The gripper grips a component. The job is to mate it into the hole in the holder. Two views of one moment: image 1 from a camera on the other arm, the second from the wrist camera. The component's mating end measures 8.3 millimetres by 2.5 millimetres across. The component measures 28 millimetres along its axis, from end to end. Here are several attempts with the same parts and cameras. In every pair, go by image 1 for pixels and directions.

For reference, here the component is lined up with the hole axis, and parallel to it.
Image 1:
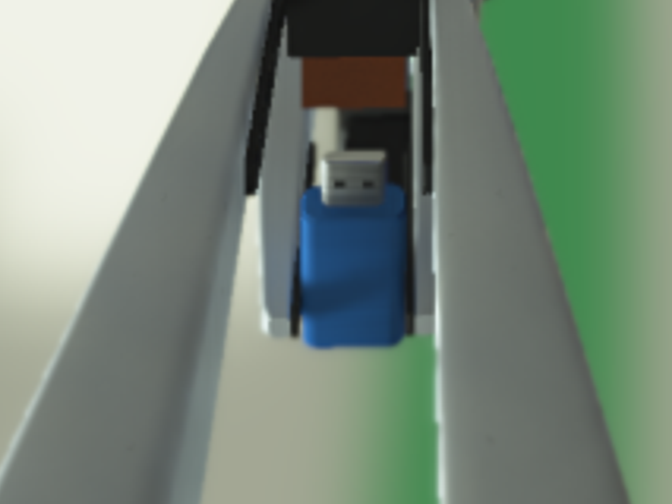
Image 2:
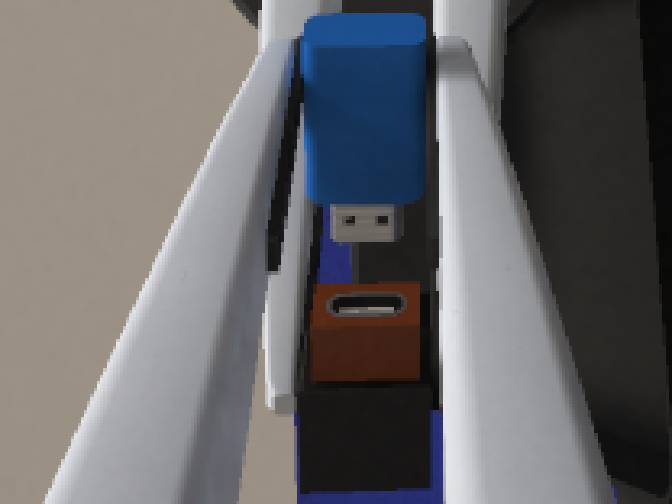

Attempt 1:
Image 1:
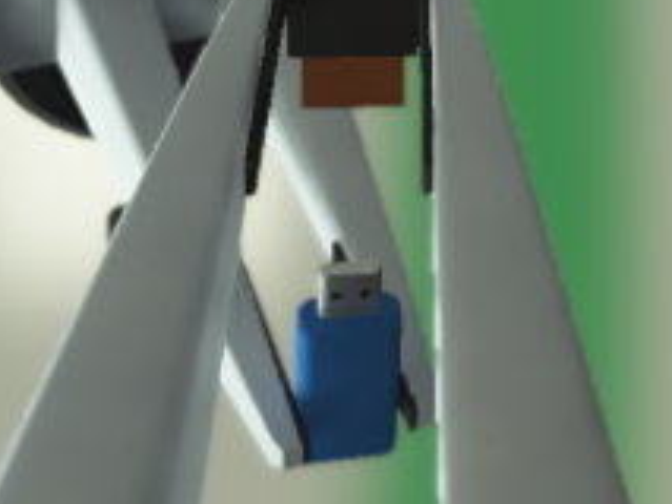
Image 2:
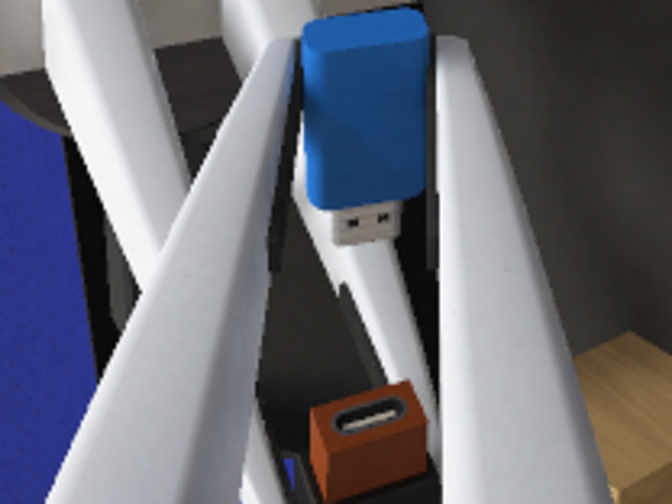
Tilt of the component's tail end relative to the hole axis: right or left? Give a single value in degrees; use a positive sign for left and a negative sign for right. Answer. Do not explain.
1.5

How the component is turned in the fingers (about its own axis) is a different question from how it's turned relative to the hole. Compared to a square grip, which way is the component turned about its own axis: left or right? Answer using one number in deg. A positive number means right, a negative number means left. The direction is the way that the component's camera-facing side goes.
-12.7

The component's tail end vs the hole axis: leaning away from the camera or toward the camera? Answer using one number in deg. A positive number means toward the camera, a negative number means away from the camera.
2.3

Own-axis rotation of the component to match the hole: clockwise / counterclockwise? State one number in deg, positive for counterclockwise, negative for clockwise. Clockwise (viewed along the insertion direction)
8.0
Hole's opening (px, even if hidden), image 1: (354,90)

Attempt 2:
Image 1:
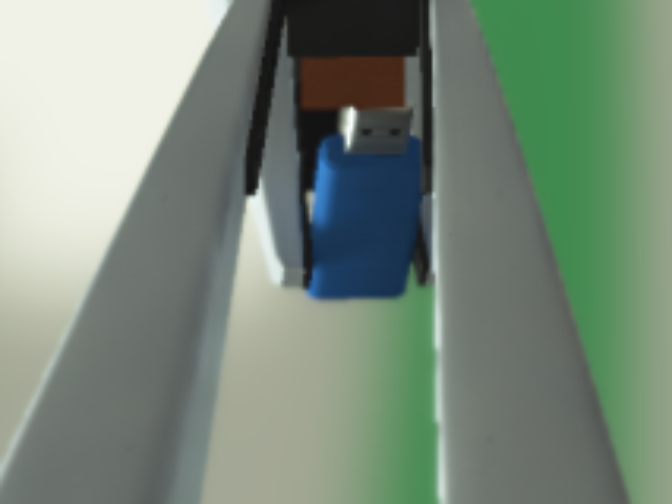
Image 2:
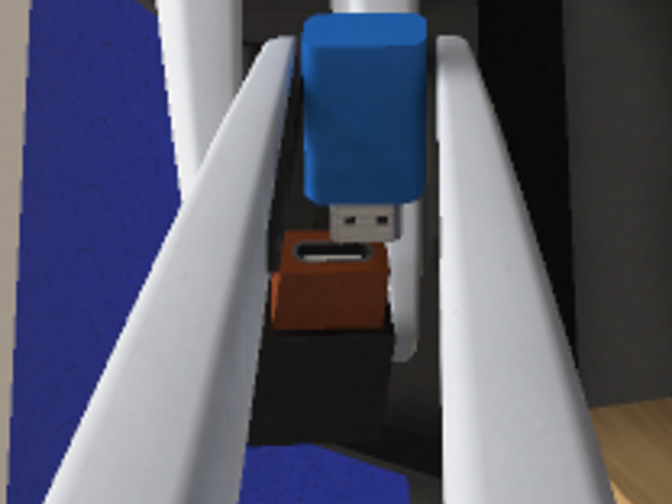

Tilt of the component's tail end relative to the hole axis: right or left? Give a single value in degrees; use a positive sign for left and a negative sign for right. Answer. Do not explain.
7.1

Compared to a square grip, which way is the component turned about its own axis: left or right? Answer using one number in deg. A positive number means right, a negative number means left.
0.0

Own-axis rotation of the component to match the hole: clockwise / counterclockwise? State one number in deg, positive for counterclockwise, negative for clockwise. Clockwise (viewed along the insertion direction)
7.6
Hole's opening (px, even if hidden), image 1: (354,90)

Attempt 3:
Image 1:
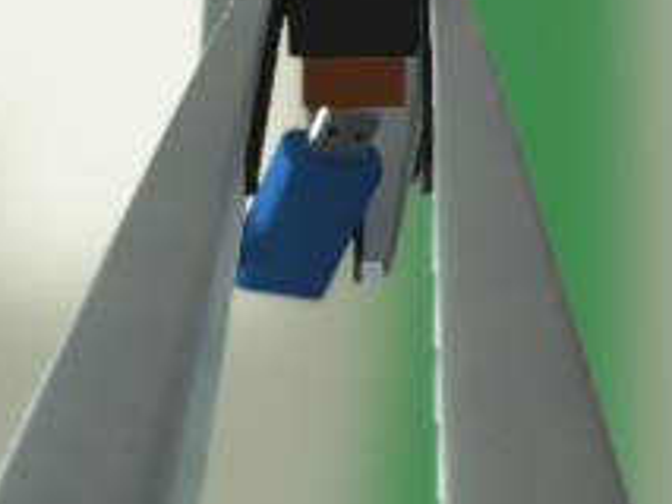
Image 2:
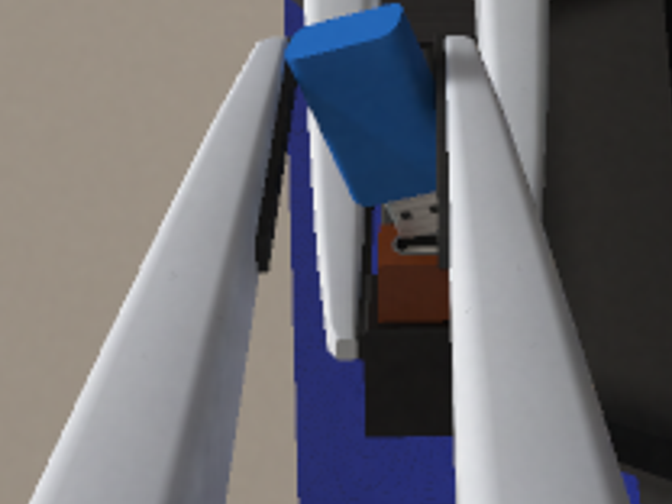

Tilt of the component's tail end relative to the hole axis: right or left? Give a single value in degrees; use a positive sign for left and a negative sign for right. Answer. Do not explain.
21.4

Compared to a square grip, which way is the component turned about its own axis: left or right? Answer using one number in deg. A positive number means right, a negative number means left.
10.7

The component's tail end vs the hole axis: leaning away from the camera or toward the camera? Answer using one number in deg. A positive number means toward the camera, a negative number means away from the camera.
0.0

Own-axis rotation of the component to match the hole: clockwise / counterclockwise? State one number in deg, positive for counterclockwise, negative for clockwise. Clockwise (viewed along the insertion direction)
10.5
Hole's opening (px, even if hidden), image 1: (354,90)

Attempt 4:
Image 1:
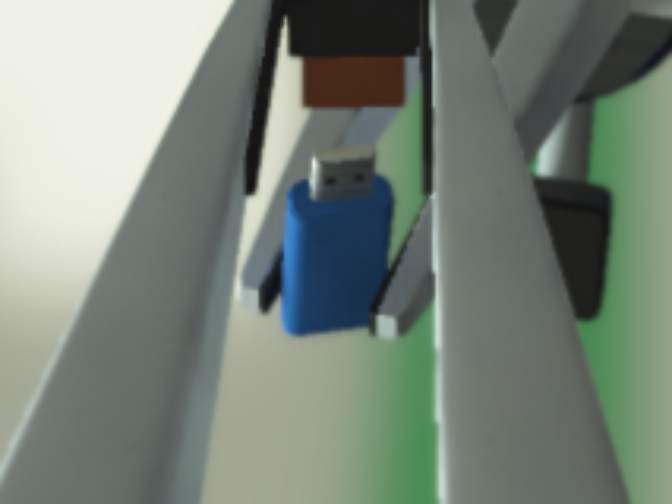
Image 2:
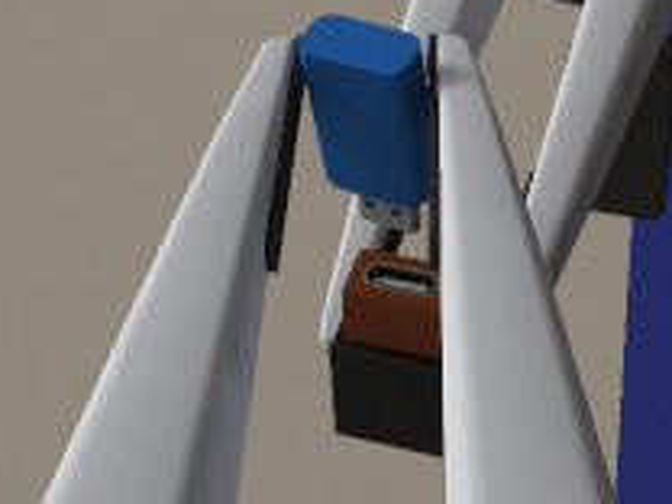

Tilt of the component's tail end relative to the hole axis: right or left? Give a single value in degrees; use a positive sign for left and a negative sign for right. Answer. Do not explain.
3.9

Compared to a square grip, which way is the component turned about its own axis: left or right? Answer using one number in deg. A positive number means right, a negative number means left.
28.5

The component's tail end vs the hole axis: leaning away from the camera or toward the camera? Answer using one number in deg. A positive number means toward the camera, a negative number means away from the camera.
-5.2

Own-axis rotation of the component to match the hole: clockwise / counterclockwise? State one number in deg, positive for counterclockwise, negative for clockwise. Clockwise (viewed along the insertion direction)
11.3
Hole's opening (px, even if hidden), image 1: (354,90)
